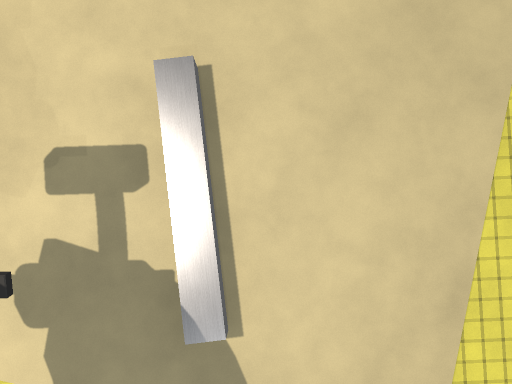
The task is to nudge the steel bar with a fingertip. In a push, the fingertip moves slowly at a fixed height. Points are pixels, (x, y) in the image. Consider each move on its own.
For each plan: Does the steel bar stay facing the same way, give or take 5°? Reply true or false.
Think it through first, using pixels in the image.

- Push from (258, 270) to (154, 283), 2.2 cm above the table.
Center of mass: (191, 198)
Looking along the push, its line passes 5.3 cm left of the center of mass.
Pushing on the left turns it clockwise.
Answer: false

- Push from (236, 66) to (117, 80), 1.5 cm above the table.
Center of mass: (191, 198)
Looking along the push, its line passes 8.6 cm right of the center of mass.
Pushing on the right turns it counterclockwise.
Answer: false

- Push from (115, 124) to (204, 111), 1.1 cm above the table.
Center of mass: (191, 198)
Looking along the push, its line passes 5.9 cm left of the center of mass.
Pushing on the left turns it clockwise.
Answer: false

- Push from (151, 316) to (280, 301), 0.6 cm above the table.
Center of mass: (191, 198)
Looking along the push, its line passes 7.7 cm right of the center of mass.
Pushing on the right turns it counterclockwise.
Answer: false

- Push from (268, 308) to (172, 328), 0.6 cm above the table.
Center of mass: (191, 198)
Looking along the push, its line passes 8.4 cm left of the center of mass.
Pushing on the left turns it clockwise.
Answer: false

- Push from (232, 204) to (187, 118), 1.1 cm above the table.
Center of mass: (191, 198)
Looking along the push, its line passes 2.2 cm right of the center of mass.
Pushing on the right turns it counterclockwise.
Answer: false

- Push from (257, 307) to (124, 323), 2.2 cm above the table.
Center of mass: (191, 198)
Looking along the push, its line passes 7.7 cm left of the center of mass.
Pushing on the left turns it clockwise.
Answer: false

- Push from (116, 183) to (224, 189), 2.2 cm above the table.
Center of mass: (191, 198)
Looking along the push, its line passes 0.7 cm left of the center of mass.
Pushing on the left turns it clockwise.
Answer: false
